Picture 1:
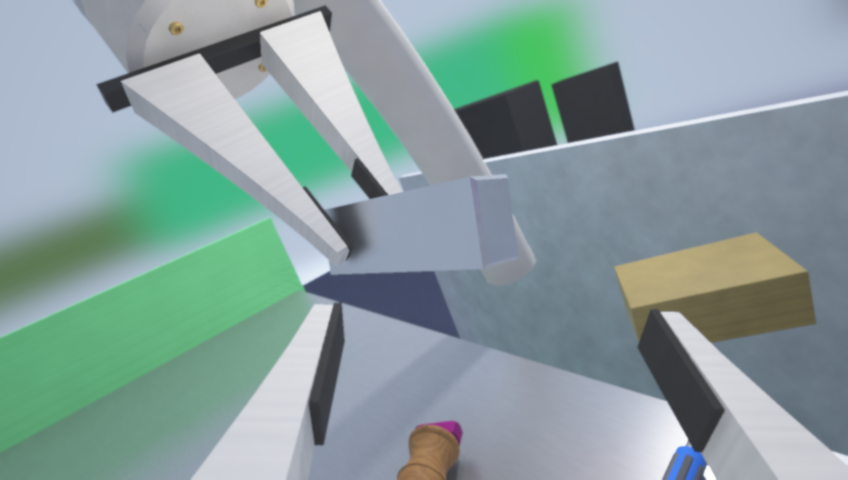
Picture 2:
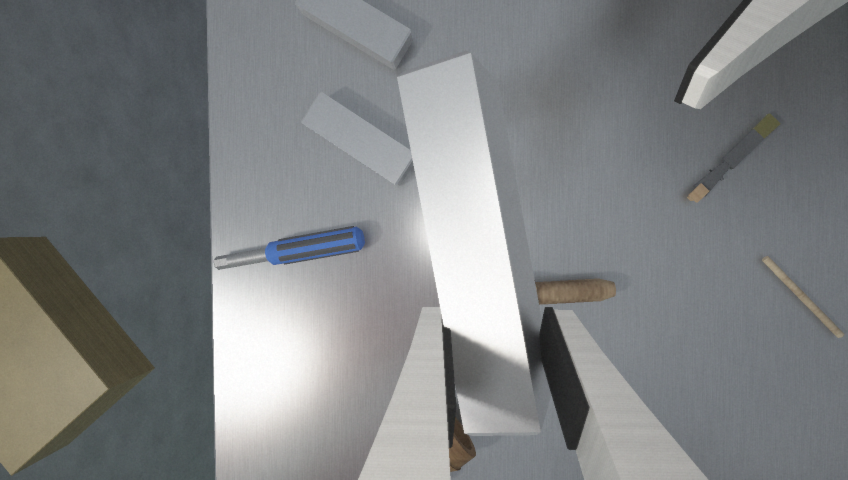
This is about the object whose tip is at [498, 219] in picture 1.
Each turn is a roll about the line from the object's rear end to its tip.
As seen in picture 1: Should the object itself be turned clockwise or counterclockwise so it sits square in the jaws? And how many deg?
Counterclockwise, 22 degrees
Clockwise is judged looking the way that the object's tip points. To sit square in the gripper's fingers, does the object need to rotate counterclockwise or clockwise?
Clockwise
